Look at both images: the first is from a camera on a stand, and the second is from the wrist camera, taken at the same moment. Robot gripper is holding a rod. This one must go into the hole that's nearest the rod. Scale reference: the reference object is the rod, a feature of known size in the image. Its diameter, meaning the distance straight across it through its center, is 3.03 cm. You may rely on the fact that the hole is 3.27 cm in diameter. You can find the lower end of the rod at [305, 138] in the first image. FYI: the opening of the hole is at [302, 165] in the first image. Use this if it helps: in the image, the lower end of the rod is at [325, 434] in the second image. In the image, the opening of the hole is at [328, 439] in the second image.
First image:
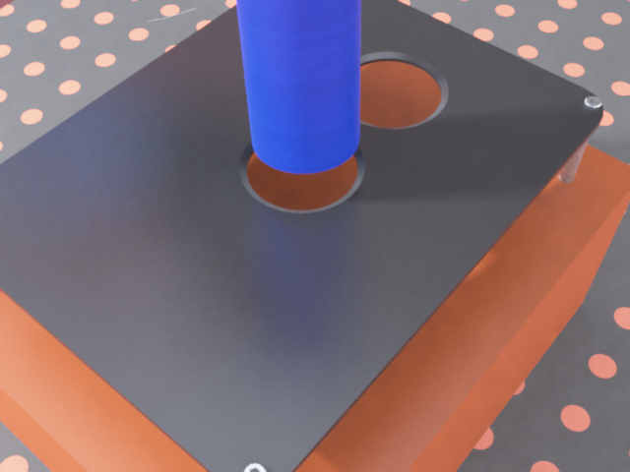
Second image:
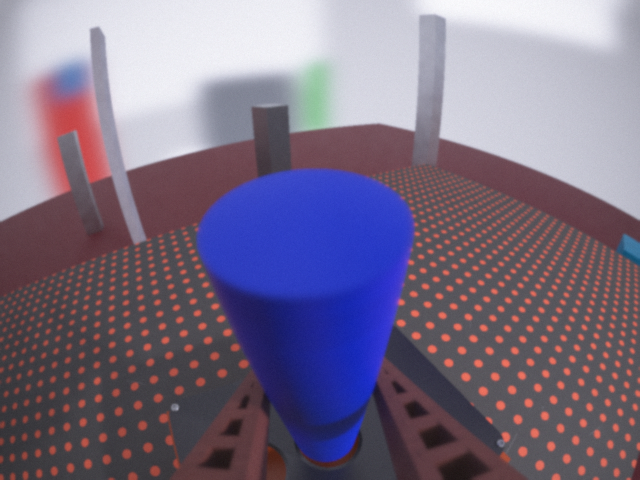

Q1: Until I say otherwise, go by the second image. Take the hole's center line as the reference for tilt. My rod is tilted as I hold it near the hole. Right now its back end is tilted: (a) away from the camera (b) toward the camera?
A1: b
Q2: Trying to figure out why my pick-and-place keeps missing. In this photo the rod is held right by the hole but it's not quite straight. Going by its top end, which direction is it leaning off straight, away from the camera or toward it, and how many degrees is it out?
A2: Toward the camera, 6.3°
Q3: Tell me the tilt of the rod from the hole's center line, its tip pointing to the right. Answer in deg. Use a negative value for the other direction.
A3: 1.1
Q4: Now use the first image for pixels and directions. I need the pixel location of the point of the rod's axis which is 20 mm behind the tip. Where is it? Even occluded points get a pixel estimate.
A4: [302, 78]
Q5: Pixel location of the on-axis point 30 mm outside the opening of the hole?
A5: [299, 86]
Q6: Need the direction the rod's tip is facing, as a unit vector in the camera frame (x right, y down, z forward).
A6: [0.03, 0.70, 0.71]
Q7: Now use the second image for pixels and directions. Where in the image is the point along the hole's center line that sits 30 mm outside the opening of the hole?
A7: [328, 420]
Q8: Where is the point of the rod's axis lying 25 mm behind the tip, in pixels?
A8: [324, 423]
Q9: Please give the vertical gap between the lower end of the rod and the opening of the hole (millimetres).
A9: 10
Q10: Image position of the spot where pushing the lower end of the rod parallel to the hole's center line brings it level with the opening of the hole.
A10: [325, 440]
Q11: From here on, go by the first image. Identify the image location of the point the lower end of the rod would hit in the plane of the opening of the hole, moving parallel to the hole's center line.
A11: [306, 162]
